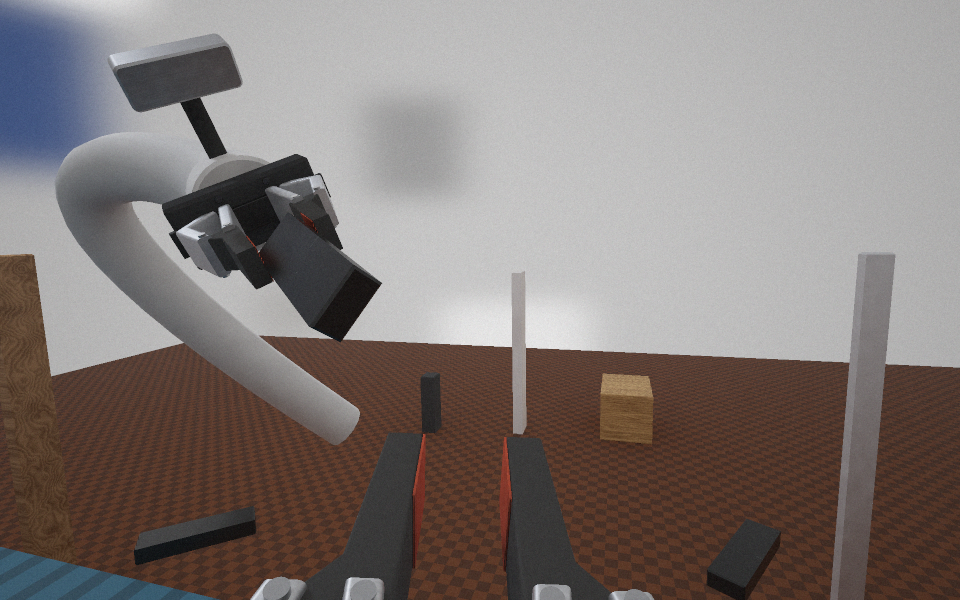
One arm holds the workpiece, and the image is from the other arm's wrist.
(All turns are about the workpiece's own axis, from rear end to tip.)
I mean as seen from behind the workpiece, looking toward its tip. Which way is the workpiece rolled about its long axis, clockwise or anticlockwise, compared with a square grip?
Clockwise
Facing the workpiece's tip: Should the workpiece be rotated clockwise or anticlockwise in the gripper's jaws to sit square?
Clockwise
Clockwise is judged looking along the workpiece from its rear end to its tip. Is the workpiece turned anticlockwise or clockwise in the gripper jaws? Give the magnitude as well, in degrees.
Clockwise, 31°
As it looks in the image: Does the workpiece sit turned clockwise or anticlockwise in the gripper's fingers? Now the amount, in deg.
Anticlockwise, 31°
